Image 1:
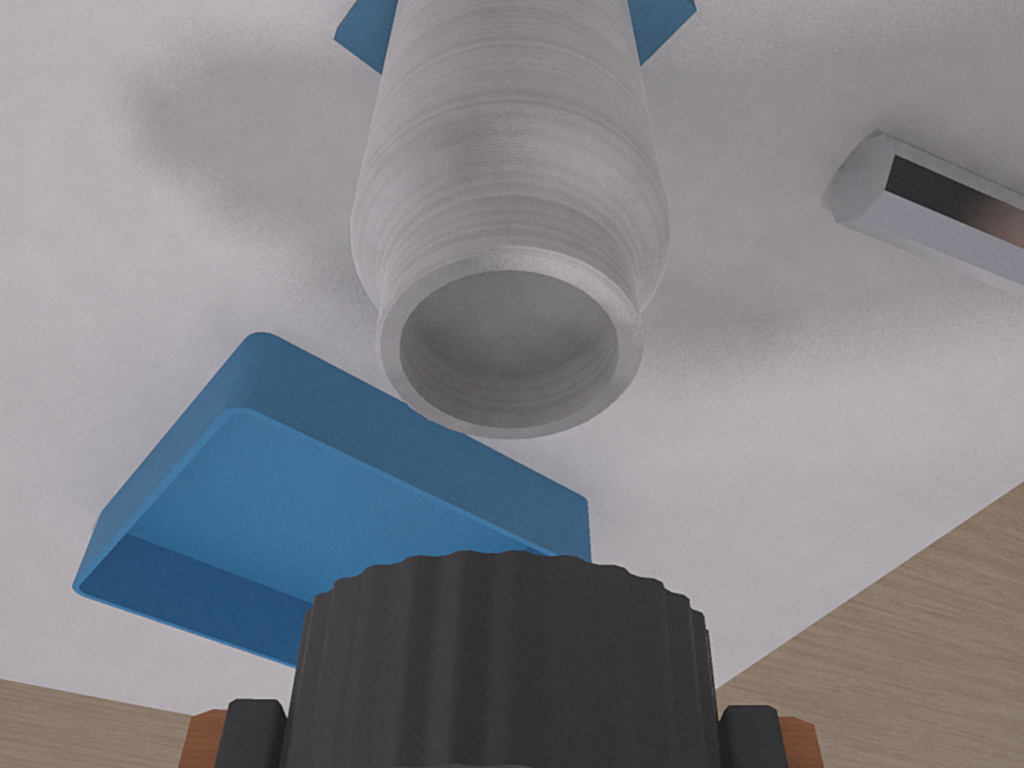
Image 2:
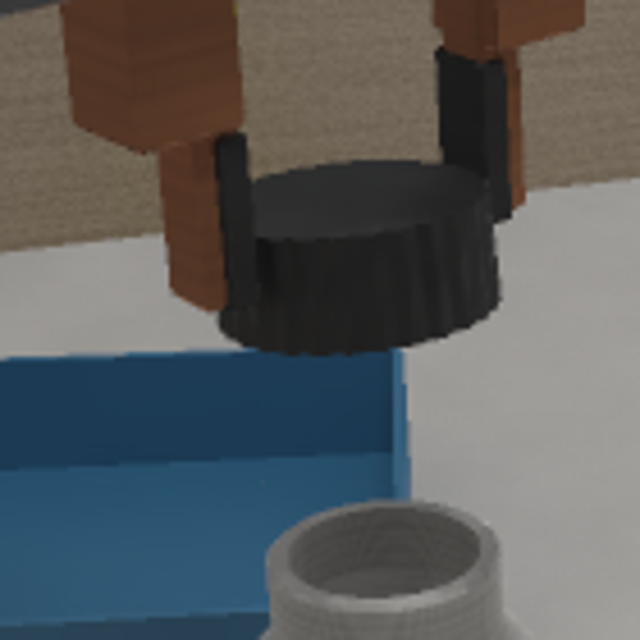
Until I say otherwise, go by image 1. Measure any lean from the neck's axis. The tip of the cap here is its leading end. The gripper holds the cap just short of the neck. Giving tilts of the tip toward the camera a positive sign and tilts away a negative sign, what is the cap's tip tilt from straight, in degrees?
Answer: +7°
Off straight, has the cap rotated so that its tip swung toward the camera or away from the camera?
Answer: Toward the camera
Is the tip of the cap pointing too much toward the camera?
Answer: Yes
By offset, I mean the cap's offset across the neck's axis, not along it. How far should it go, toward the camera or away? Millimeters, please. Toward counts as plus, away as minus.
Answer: +1.9 mm
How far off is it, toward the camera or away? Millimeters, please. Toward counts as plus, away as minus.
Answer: -1.9 mm
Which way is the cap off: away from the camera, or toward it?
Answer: away
